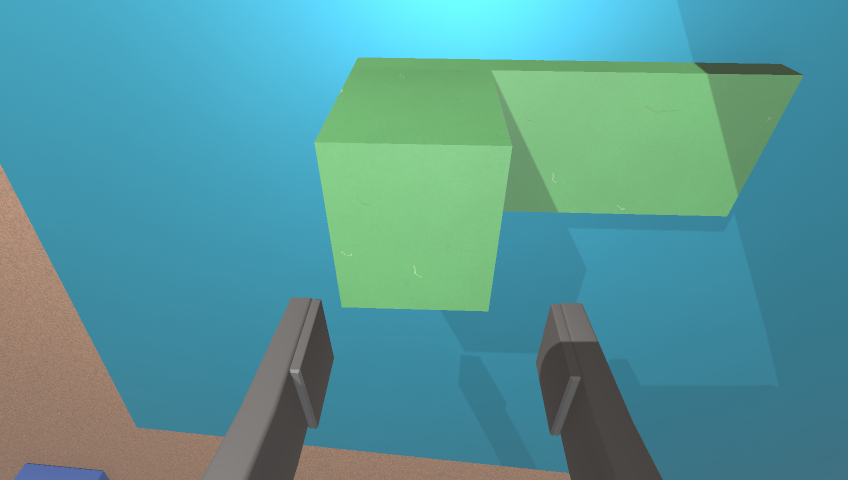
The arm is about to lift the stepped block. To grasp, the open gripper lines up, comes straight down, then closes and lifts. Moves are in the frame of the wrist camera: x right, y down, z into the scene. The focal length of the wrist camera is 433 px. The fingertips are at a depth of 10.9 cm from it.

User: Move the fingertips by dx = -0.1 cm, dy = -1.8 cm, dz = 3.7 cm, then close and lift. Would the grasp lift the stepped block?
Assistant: Yes.

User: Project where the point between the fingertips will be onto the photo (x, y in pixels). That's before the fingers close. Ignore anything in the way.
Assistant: [427, 256]

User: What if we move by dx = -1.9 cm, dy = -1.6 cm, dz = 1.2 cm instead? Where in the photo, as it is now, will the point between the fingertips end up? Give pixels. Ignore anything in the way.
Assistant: [365, 265]
